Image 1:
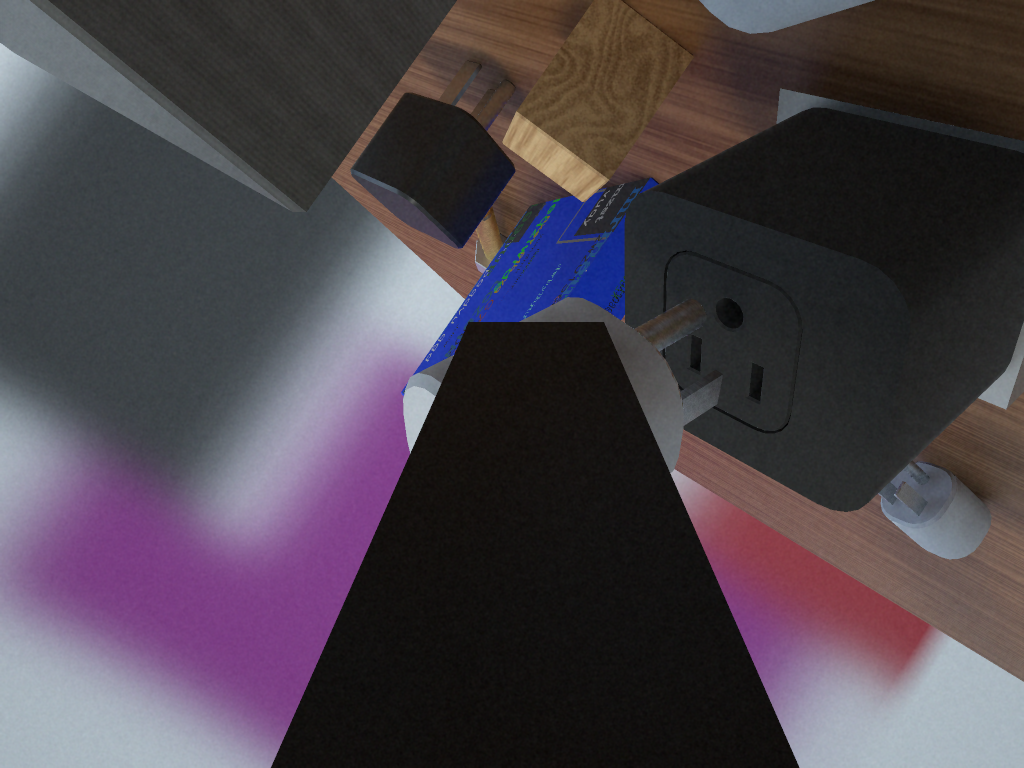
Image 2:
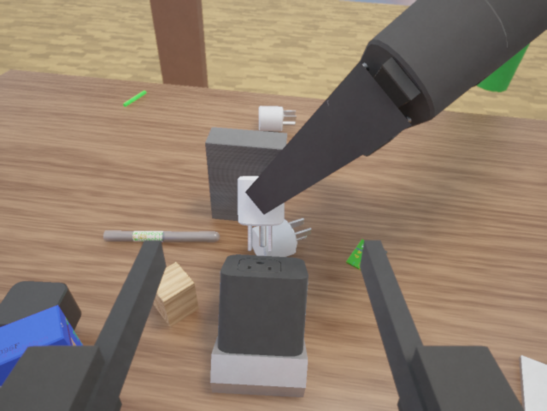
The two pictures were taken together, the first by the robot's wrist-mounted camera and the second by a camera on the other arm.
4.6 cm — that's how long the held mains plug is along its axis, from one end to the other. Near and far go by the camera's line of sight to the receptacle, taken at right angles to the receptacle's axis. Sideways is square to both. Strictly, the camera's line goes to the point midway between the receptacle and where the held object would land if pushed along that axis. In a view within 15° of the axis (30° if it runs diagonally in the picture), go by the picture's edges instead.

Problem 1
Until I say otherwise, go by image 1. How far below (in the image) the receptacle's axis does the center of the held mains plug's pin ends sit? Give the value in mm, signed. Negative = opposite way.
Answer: -3
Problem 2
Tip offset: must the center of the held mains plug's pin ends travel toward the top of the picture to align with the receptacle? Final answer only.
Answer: No
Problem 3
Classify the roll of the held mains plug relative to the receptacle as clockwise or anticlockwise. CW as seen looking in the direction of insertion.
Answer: Clockwise
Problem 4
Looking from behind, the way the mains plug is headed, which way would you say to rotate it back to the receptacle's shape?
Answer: Counterclockwise.
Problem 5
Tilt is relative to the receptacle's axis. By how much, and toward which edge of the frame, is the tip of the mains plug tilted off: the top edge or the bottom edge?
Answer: 2.4° toward the bottom edge
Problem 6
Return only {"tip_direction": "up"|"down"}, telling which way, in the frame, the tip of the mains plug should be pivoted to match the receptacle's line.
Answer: {"tip_direction": "up"}
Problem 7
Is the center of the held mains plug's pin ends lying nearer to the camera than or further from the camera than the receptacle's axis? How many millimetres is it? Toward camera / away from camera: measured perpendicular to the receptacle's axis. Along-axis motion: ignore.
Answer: 4 mm nearer
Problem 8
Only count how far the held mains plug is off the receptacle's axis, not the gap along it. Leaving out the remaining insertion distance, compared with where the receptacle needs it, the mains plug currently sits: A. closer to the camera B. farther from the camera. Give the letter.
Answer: A
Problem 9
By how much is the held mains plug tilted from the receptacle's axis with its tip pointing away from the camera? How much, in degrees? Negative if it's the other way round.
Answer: -1.7
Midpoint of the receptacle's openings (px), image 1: [725, 343]
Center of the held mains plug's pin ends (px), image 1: [692, 341]
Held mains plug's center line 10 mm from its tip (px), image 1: [647, 367]
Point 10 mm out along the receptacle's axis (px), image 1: [687, 369]
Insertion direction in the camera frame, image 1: [0.75, -0.45, 0.49]
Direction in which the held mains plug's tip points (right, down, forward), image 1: [0.78, -0.43, 0.46]
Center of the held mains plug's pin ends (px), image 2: [261, 248]
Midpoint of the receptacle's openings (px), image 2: [259, 265]
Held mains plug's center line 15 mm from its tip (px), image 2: [261, 225]
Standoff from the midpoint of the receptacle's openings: 10 mm
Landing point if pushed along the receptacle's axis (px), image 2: [260, 262]
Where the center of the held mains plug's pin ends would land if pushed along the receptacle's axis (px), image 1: [729, 316]
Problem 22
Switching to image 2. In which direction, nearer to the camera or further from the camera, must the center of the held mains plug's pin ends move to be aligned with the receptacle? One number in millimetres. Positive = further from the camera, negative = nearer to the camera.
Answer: -6
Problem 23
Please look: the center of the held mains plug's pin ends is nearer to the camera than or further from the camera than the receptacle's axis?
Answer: Further
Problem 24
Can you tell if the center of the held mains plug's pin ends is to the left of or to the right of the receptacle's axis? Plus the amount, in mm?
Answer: 0 mm
